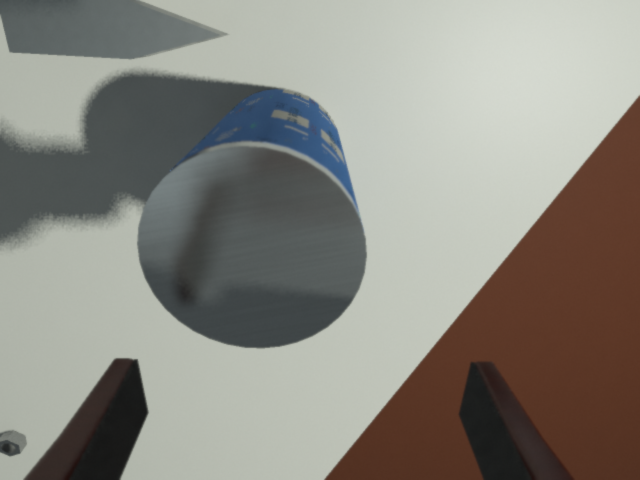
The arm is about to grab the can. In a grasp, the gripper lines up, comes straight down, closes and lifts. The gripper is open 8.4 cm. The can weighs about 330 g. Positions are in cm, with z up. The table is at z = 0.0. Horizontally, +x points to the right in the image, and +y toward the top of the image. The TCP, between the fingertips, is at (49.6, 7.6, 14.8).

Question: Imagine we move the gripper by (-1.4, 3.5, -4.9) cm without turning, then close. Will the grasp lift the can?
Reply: Yes

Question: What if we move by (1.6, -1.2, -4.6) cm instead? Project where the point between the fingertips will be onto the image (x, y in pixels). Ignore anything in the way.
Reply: (350, 318)

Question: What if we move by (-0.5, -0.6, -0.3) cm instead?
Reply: (287, 395)
